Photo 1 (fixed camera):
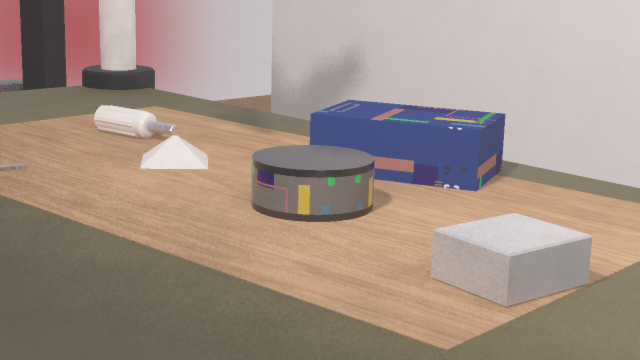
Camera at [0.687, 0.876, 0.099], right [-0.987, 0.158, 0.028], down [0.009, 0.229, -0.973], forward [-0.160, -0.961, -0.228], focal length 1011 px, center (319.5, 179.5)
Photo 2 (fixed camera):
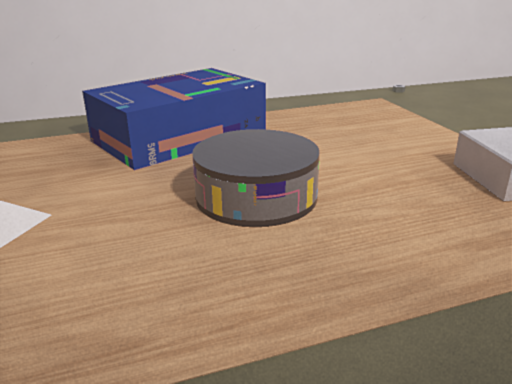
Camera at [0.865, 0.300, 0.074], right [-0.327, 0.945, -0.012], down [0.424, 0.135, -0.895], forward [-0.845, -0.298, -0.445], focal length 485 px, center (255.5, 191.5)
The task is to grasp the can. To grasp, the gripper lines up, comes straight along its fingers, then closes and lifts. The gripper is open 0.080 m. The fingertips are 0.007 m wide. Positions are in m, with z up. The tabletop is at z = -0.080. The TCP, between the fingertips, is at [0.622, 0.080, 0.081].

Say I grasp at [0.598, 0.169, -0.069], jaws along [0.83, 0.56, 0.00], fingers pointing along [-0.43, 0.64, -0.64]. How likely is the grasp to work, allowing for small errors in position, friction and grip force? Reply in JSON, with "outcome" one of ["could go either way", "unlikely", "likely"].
{"outcome": "unlikely"}
